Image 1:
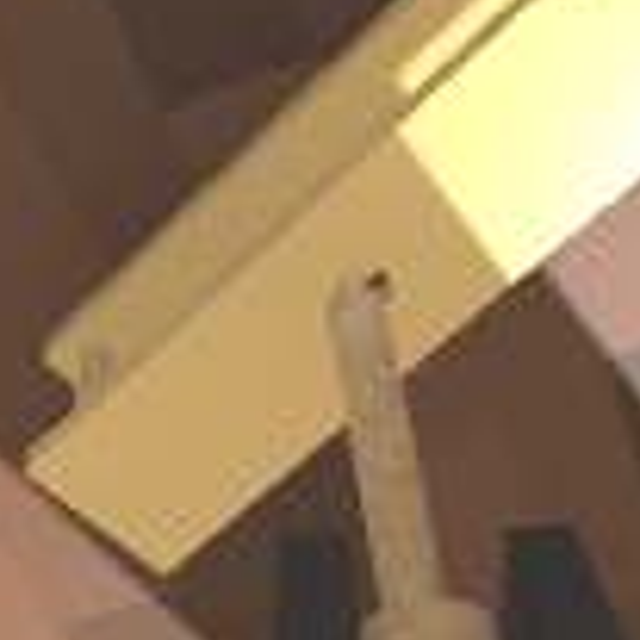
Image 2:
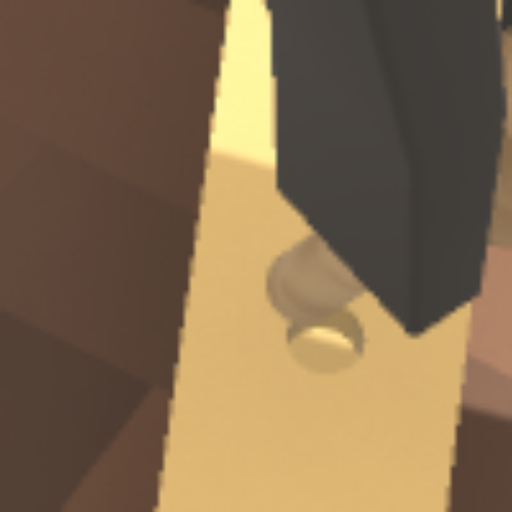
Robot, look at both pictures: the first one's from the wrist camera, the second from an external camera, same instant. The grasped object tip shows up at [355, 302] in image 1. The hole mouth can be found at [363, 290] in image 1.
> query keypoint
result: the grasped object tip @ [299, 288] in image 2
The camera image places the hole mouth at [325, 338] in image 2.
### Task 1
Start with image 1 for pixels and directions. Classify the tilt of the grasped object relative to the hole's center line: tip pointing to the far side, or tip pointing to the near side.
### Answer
Near side
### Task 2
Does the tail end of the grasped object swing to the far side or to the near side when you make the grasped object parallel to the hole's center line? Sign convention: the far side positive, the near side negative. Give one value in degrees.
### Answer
-19
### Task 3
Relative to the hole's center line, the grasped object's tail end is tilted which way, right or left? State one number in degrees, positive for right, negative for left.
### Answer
+2
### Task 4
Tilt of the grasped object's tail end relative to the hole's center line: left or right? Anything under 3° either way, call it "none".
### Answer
none
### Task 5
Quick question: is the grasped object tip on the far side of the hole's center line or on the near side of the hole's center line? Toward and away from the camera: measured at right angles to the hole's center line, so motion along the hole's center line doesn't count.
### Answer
Near side
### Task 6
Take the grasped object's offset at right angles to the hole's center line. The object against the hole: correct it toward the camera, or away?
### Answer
away
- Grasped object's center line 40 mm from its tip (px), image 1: [412, 595]
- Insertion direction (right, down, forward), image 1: [-0.01, -0.59, 0.81]
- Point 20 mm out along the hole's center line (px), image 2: [346, 233]
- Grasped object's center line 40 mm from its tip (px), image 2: [475, 170]
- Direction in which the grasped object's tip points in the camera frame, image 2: [-0.28, 0.14, 0.95]
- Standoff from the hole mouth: 7.5 mm
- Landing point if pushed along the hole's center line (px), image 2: [292, 327]
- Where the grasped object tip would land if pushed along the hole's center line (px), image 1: [350, 271]
